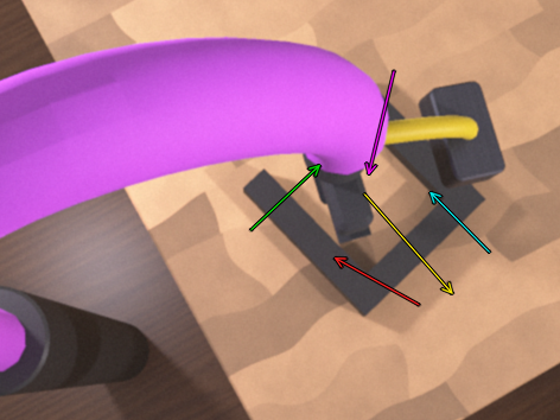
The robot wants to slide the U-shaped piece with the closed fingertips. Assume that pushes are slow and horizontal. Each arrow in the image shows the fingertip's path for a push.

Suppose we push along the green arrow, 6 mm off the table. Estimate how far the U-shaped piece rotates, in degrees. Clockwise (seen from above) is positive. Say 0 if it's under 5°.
26
